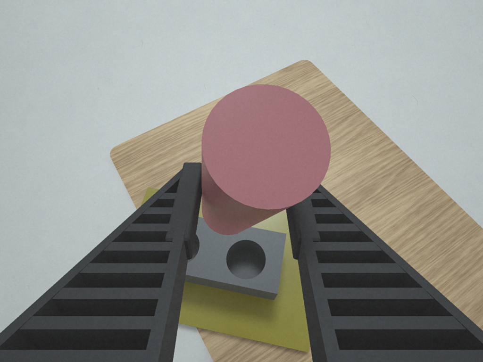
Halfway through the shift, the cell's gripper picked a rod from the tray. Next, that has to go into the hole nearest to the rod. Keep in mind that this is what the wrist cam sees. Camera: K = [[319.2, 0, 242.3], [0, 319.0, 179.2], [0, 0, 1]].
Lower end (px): (228, 208)
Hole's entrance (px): (246, 258)
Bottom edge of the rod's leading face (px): (227, 235)
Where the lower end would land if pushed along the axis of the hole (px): (233, 258)
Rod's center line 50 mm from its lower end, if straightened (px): (222, 149)

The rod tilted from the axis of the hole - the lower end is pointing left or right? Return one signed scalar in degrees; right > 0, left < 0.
-7.1

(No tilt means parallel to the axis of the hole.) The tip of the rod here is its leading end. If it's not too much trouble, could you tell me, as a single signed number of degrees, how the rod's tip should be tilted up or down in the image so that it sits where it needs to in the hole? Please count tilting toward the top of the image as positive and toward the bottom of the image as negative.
-15.5°

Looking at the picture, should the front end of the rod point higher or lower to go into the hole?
lower
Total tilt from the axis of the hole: 17.1°
